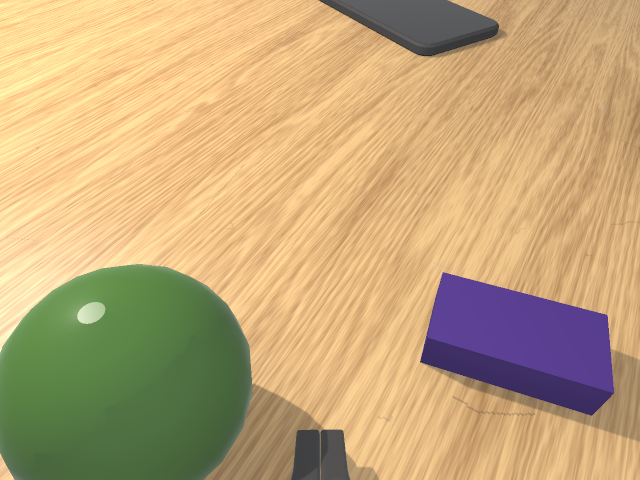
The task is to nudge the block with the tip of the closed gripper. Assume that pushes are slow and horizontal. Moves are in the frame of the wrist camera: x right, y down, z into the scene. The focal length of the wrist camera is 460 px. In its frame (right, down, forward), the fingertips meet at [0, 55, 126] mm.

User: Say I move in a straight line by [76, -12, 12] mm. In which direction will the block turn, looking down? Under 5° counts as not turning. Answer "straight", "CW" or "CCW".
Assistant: CCW
